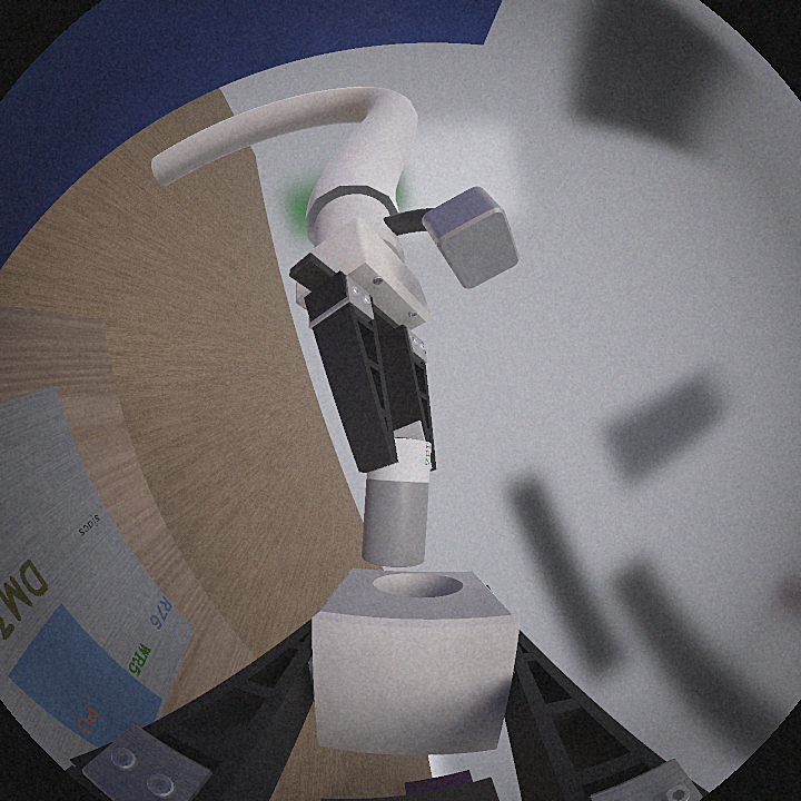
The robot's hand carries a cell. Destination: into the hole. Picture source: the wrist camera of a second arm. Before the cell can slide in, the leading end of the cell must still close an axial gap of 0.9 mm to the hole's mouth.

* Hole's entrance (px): (418, 583)
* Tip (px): (392, 559)
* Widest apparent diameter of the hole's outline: 90 px
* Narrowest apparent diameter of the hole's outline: 24 px
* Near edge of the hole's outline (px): (419, 597)
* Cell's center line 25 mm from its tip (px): (396, 501)
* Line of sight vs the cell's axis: 75 degrees
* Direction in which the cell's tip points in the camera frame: [-0.06, 0.97, -0.24]
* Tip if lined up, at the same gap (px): (418, 581)
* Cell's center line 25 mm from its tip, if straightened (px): (395, 501)
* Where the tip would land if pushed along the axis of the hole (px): (392, 561)
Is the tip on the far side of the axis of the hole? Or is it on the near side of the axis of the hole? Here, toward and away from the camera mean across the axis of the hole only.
Far side
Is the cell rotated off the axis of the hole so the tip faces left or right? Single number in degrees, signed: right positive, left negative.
-1
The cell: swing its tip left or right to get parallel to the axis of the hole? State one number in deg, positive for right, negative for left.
1
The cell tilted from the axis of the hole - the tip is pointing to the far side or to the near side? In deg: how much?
3 degrees to the far side
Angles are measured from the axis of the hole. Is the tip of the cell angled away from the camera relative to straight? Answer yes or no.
yes
